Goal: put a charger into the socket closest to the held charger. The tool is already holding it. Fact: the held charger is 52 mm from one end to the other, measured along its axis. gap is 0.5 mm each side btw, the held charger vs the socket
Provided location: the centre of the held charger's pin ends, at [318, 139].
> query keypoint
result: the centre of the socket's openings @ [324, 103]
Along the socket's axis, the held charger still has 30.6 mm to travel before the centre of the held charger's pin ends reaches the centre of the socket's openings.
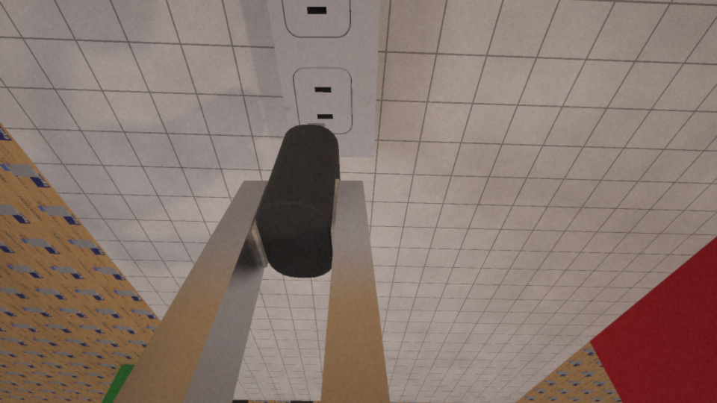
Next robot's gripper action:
It's lined up and straight, so slide it straight in.

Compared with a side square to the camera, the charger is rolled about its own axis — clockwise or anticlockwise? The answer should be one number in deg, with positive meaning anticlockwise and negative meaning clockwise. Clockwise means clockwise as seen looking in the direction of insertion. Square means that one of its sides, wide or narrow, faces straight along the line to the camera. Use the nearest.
15

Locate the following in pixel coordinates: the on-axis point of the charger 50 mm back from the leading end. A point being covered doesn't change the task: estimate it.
[297, 241]

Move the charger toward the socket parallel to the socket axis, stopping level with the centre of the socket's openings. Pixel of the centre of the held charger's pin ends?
[324, 103]
